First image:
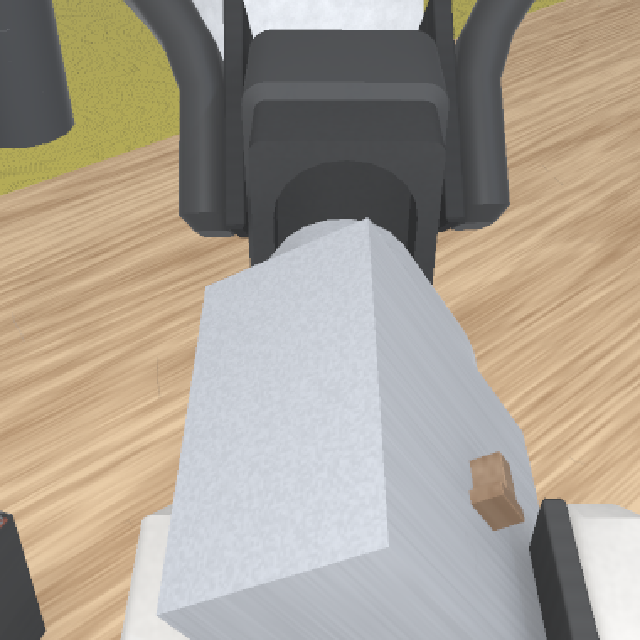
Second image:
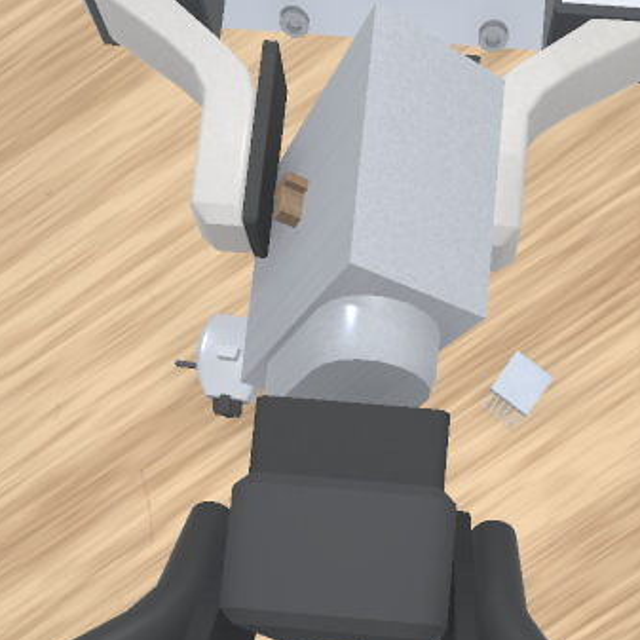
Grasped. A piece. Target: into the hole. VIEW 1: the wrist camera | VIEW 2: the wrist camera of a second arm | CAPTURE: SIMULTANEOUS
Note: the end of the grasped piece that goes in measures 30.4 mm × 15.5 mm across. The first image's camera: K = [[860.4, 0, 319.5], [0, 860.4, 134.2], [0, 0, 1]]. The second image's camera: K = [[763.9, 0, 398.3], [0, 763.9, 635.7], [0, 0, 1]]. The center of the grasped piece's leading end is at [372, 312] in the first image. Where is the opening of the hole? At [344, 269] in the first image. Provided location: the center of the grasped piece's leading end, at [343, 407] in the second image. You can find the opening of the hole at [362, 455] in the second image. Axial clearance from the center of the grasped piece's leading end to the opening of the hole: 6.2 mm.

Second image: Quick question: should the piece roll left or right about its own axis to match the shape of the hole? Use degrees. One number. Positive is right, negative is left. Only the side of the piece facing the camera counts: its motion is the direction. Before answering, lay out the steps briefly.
Across its leading end, its midline runs from [289, 390] to [393, 422]
Matched to the hole, that would run from [286, 402] to [400, 411]
So it's rolled about 30° right
=> -30

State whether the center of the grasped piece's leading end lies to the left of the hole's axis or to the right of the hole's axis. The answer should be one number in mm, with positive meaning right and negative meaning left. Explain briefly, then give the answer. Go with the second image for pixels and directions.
Leading end at [343, 407], hole at [362, 455]
Gap along the axis ≈ 6.2 mm
Pushed straight in, it lands at [339, 454]
Its miss has a component of 23.4 px left
Scale that way ≈ 7.88 px/mm
Offset = 23.4 / 7.88 = 3.0 mm
=> -3.0

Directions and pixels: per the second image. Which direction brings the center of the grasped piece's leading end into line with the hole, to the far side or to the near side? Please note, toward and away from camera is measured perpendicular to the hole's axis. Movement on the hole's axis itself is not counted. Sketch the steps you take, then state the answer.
The second image: leading end at [343, 407], hole at [362, 455]
The first image: leading end at [372, 312], hole at [344, 269]
Let g be the gap along the axis, d the offset away from the second image's camera, and s the offset to the right in the second image
s ≈ -3.0 mm
In the second image it looks 5.7 mm out along the axis: 0.96 g - 0.29 d = 5.7
In the first image it looks 4.7 mm out along the axis: 0.68 g + 0.74 d + 0.05 s = 4.7
Solving: g = 6.2 mm, d = 0.9 mm
=> Near side

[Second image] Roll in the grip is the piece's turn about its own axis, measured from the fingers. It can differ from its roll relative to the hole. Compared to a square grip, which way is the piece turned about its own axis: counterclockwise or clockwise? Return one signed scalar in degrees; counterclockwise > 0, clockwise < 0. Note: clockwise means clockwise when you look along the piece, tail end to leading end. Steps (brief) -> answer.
Across its leading end, its midline runs from [289, 390] to [393, 422]
Square in the fingers, that would run from [286, 402] to [400, 411]
So it's rolled about 30° counterclockwise
=> 30

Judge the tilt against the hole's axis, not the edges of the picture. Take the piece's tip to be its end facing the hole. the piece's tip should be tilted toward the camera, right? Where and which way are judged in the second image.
no

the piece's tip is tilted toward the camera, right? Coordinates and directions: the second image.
yes
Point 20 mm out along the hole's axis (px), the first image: [348, 412]
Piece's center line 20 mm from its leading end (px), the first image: [383, 478]
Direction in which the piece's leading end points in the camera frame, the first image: [0.00, -0.59, 0.81]
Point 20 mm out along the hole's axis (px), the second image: [376, 303]
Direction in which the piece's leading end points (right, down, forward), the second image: [-0.09, 0.99, -0.11]
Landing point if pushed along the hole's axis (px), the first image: [370, 272]

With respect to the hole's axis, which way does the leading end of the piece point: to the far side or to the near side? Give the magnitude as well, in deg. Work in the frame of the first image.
2° to the near side

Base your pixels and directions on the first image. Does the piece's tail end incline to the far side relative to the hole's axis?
Yes
